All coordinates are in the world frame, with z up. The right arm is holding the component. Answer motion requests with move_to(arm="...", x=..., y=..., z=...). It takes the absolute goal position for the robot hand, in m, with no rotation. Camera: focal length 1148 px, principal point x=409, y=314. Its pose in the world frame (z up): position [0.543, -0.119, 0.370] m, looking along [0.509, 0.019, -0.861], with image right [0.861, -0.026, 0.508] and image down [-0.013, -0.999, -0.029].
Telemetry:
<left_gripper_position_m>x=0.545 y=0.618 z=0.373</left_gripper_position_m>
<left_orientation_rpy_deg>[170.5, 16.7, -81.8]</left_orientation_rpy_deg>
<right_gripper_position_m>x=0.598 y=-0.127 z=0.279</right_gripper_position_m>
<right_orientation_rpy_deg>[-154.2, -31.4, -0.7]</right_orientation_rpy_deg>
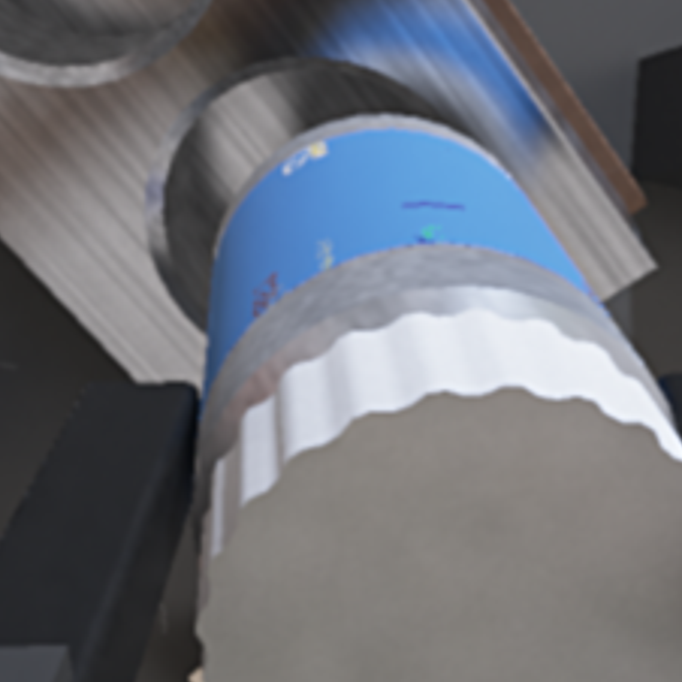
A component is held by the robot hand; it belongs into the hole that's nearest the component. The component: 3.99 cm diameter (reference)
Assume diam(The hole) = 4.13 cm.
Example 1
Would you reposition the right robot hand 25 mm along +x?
move_to(arm="right", x=0.623, y=-0.127, z=0.279)
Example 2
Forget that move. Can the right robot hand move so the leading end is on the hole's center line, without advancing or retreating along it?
move_to(arm="right", x=0.590, y=-0.126, z=0.275)
